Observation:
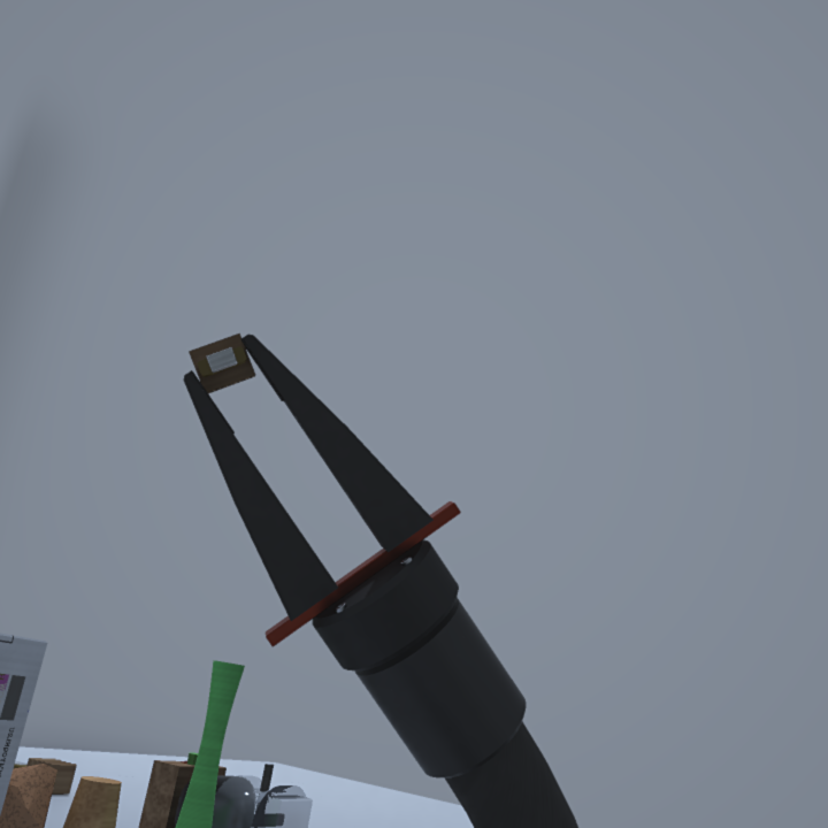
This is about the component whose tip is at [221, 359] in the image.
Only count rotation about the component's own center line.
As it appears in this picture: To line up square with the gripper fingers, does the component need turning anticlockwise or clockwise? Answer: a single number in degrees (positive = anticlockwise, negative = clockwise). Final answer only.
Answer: 13.0

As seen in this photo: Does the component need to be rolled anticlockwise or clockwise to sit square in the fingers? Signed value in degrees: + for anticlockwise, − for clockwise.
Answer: 13.0

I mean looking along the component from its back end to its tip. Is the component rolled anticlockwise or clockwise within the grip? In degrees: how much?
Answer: 13.0 degrees anticlockwise

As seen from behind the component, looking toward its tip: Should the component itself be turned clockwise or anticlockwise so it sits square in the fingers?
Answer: clockwise
